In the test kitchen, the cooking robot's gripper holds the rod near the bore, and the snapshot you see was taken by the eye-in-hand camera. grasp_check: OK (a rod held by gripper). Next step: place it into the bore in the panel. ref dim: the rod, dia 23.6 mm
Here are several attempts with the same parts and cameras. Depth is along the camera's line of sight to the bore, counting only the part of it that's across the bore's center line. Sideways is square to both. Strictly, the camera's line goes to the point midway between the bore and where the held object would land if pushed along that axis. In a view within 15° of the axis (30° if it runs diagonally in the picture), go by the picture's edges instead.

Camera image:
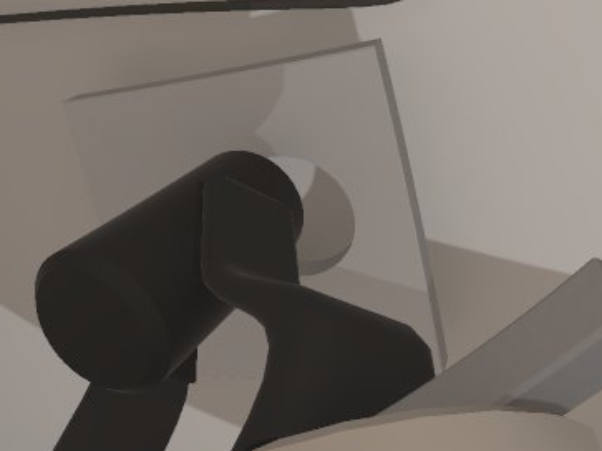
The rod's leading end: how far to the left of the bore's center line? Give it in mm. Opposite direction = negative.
7.6
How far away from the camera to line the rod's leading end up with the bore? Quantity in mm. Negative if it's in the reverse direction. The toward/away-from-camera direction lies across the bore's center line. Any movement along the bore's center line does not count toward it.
0.7
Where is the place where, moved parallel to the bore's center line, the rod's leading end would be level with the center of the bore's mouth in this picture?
[261, 192]

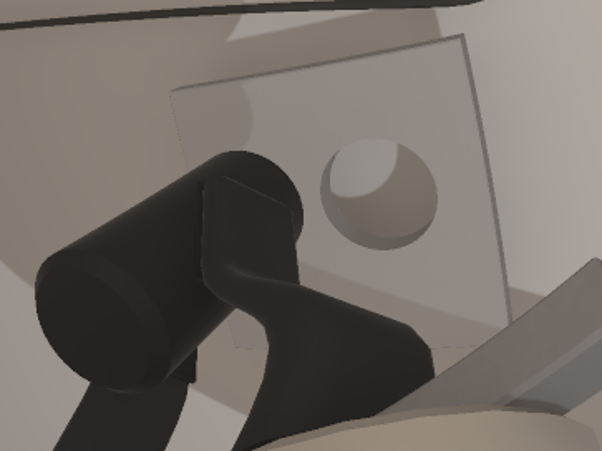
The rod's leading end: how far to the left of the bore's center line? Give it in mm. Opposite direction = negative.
18.1
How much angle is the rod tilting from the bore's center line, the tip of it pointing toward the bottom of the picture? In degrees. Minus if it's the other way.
0
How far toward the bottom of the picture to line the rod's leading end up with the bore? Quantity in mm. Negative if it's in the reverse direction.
6.3
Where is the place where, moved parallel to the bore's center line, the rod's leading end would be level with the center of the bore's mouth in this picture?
[303, 159]

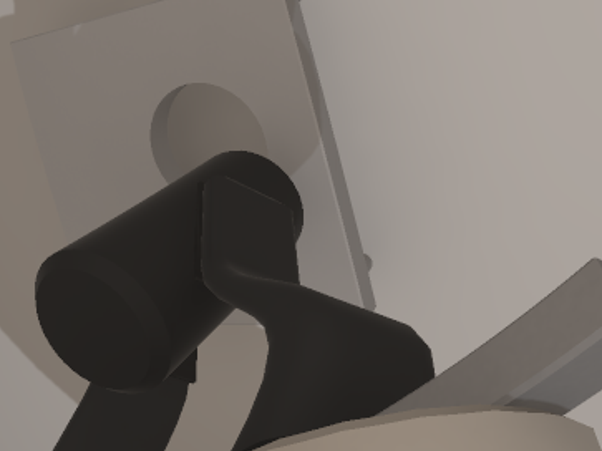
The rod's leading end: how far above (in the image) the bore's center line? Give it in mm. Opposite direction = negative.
-14.3
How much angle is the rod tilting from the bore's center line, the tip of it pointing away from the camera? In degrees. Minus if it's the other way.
0
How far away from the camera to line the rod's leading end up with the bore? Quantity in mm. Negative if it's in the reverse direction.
3.4
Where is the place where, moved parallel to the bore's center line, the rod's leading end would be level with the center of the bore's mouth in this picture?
[259, 196]

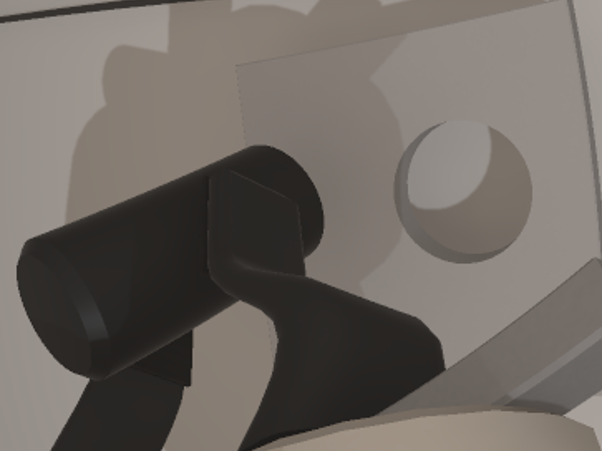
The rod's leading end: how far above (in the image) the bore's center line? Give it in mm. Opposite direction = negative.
12.4
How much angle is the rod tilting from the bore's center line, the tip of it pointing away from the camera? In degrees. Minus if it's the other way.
-12
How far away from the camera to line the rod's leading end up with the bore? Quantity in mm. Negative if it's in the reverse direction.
-27.8
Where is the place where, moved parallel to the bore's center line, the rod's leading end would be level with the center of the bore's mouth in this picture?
[318, 187]

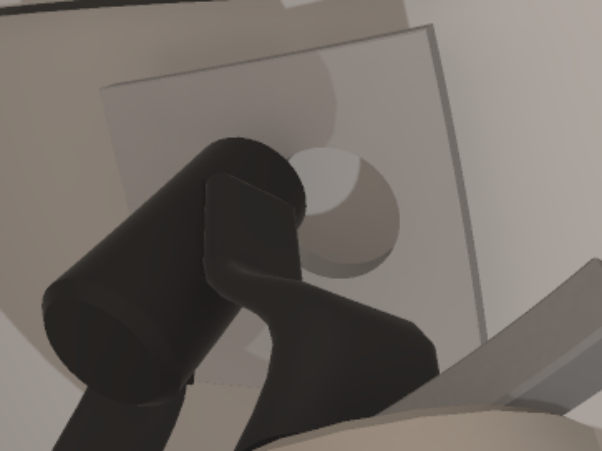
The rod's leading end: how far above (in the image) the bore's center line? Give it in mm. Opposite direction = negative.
13.9
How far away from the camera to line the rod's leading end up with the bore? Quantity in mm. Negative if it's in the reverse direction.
-6.9
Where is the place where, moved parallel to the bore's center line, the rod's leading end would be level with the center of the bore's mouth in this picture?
[258, 182]
